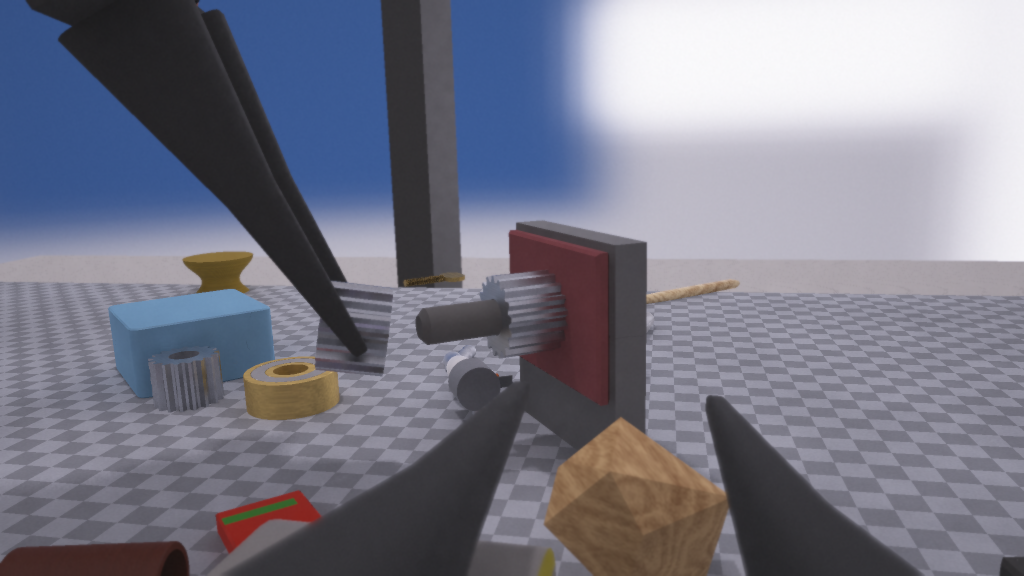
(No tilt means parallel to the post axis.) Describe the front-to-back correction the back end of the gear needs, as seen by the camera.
Leaning toward the camera

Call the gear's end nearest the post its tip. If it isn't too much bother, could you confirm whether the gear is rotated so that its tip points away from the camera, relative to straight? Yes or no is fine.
No

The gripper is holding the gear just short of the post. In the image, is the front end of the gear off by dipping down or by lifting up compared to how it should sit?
down
